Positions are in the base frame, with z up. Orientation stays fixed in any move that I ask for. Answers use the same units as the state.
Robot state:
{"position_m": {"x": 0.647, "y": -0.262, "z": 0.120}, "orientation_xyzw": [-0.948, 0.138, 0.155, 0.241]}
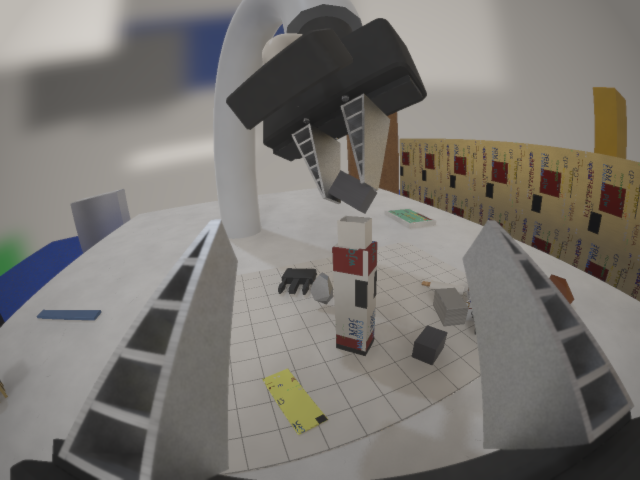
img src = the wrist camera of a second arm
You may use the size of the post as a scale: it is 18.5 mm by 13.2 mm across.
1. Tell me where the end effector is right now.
{"x": 0.647, "y": -0.262, "z": 0.120}
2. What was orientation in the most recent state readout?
[-0.948, 0.138, 0.155, 0.241]
